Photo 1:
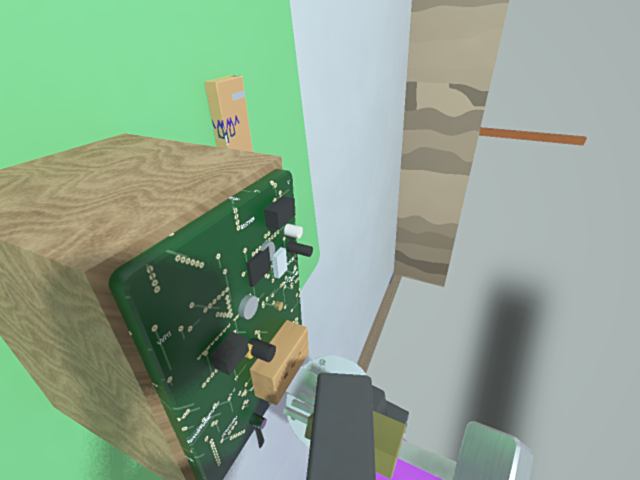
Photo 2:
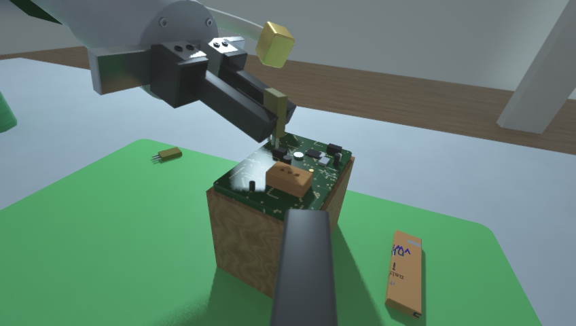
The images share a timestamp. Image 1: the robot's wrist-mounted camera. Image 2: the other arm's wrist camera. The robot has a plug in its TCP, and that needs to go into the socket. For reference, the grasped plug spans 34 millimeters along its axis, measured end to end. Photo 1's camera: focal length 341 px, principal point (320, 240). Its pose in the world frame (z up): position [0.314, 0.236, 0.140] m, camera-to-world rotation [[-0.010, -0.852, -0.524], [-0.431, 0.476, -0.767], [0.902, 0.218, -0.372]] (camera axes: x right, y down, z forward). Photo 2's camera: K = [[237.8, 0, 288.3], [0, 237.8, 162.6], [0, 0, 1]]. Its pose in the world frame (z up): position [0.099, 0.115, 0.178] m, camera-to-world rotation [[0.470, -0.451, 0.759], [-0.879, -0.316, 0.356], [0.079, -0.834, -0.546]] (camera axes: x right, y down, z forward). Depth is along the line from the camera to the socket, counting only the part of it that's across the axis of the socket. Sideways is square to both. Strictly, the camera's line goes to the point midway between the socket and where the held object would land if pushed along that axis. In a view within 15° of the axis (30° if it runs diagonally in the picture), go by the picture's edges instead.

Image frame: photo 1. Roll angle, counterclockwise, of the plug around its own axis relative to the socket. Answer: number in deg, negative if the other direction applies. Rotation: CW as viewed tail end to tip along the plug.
-29
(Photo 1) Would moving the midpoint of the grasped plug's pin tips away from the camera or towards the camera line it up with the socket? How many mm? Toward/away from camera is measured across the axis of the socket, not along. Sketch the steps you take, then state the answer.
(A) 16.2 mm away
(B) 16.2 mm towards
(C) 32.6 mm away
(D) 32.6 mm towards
Photo 1: tip at (292, 401), socket at (293, 365)
Photo 2: tip at (272, 144), socket at (289, 172)
Let g be the gap along the axis, d the offset away from photo 1's camera, and s the offset downward in photo 1
s ≈ 10.8 mm
In photo 1 it looks 3.8 mm out along the axis: 0.94 g + 0.34 d - 0.01 s = 3.8
In photo 2 it looks 16.7 mm out along the axis: 0.82 g - 0.57 d - 0.07 s = 16.7
Solving: g = 10.0 mm, d = -16.2 mm
Final answer: A
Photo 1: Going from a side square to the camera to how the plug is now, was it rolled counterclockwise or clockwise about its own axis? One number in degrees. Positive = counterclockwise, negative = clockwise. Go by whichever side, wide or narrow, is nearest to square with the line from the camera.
33
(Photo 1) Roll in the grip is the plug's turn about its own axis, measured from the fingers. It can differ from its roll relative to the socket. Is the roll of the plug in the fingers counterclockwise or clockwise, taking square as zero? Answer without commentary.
clockwise
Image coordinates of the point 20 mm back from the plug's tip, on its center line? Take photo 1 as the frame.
(352, 429)
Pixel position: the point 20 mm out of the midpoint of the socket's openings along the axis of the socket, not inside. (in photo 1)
(342, 385)
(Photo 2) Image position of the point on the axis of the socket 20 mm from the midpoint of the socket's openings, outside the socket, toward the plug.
(292, 143)
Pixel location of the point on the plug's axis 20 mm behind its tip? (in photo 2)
(274, 115)
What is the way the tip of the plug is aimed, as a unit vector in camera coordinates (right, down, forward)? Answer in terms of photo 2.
[-0.08, 0.83, 0.55]
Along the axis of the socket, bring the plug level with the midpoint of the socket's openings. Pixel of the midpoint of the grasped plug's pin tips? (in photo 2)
(272, 157)
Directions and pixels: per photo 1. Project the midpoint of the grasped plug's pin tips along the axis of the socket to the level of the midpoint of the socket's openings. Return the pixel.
(265, 389)
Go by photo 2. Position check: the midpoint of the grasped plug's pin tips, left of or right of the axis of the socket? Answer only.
left
